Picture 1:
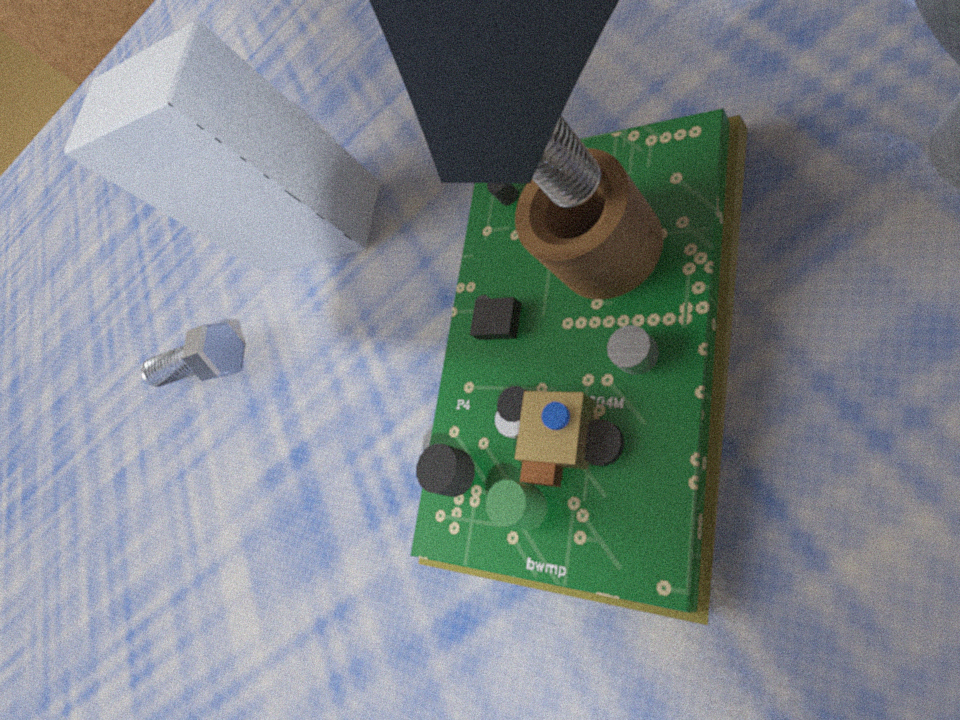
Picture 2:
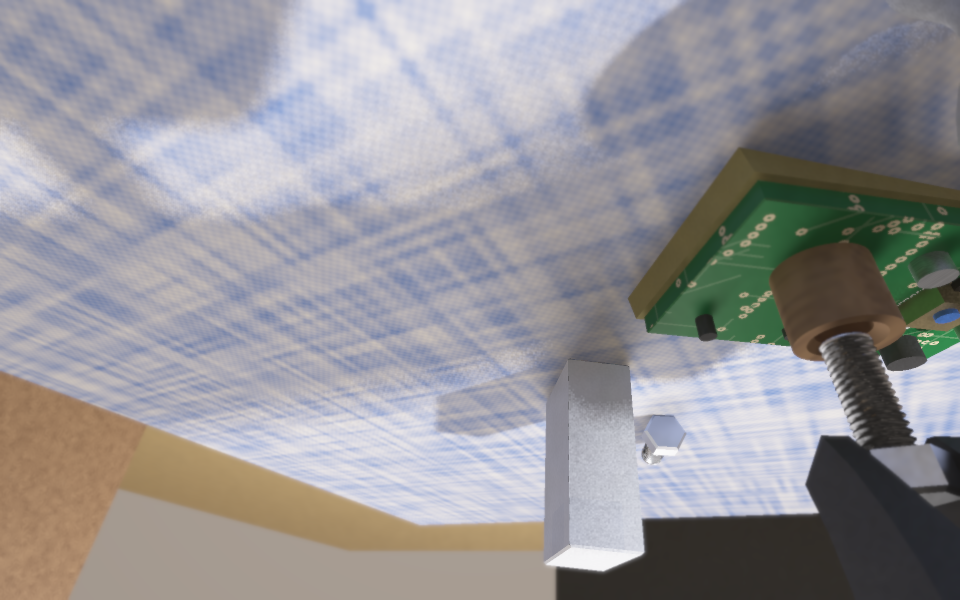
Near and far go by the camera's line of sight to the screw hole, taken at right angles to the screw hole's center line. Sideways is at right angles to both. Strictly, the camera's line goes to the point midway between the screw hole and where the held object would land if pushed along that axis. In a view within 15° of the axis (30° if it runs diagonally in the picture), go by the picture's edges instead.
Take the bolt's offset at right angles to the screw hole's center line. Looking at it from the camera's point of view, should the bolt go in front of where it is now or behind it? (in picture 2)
behind
